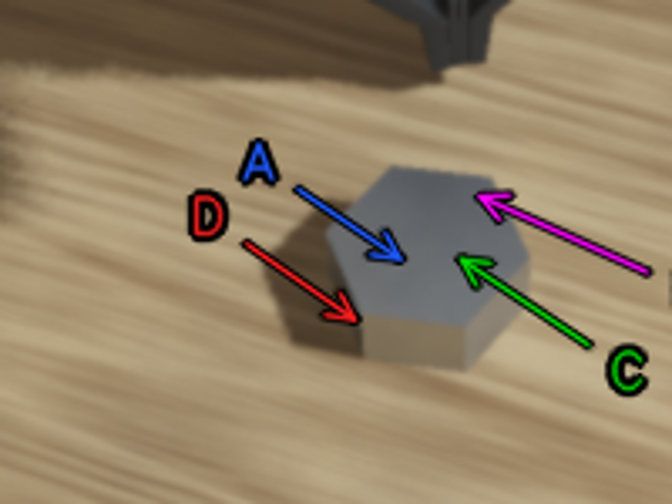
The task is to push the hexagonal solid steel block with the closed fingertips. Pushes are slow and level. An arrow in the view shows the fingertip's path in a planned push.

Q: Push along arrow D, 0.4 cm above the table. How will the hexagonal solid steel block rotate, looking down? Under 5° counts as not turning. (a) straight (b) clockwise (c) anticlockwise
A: c
